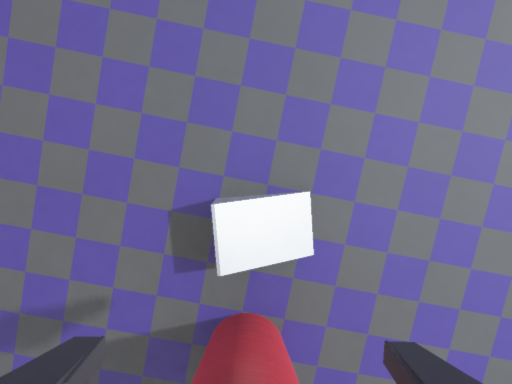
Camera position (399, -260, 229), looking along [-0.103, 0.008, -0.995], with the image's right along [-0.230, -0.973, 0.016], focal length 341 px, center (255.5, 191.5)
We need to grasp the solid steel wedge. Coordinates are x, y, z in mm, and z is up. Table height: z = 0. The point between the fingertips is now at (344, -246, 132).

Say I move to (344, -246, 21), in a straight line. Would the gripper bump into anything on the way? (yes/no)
no

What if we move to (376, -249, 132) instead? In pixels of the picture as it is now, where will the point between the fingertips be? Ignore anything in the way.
(230, 244)

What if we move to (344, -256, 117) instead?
(274, 317)
